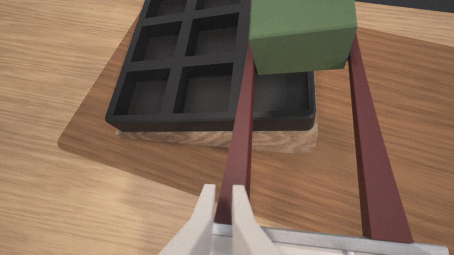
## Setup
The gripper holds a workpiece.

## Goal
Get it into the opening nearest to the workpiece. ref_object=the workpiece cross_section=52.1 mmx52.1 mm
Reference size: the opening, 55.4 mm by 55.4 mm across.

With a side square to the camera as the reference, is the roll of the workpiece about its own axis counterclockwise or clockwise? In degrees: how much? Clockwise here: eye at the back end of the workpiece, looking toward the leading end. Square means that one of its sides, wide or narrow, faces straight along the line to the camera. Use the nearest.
Counterclockwise, 1.4°
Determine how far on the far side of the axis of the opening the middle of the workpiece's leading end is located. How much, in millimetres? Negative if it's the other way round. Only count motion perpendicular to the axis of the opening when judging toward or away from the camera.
-3.6
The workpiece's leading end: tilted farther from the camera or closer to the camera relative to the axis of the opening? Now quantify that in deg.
Farther, 4.6°
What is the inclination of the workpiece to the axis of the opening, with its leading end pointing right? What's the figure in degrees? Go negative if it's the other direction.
0.4
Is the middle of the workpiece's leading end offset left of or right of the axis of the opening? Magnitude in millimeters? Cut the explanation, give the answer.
Right, 19.4 mm
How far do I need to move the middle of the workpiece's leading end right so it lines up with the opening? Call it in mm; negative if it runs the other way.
-19.4
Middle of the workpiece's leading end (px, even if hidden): [298, 39]
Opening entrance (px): [275, 83]
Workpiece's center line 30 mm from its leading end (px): [298, 3]
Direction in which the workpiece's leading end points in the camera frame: [0.26, 0.33, 0.91]
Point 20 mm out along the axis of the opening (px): [273, 69]
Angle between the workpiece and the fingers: 90.0°
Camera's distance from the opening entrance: 22.2 cm
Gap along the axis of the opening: 53.4 mm
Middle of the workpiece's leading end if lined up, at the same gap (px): [269, 39]
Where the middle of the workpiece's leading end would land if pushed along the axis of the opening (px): [297, 84]
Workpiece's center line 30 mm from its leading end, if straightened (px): [298, 0]
